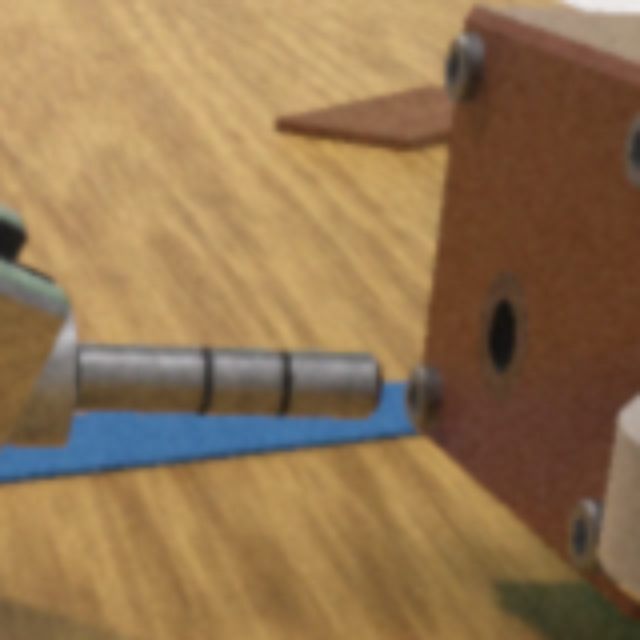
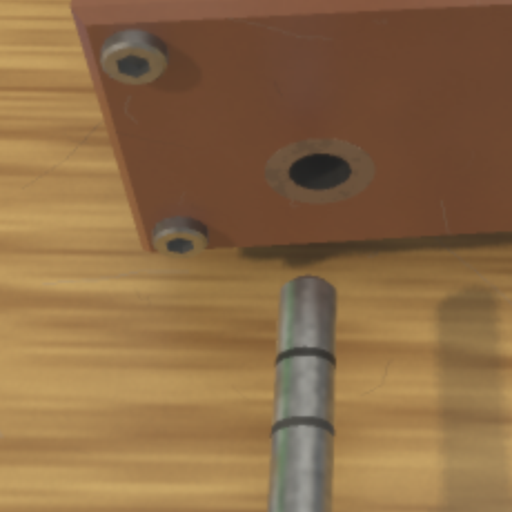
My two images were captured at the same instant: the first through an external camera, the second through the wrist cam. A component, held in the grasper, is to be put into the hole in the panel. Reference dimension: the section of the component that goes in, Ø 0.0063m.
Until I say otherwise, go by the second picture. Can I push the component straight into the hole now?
No. Swing the component's rear end 2.5° right, pivoting on its tip. Shift the component 1.4 mm right and 5.6 mm closer to the camera. Then guide it straight in.
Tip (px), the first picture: [376, 386]
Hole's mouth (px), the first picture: [502, 336]
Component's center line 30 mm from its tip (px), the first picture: [65, 376]
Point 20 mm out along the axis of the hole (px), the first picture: [299, 331]
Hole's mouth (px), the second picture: [320, 171]
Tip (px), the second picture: [308, 285]
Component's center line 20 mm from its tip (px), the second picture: [301, 463]
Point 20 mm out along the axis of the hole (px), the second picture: [322, 332]
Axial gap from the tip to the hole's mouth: 11.3 mm
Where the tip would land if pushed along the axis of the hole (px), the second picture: [307, 200]
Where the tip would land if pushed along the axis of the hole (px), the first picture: [488, 388]
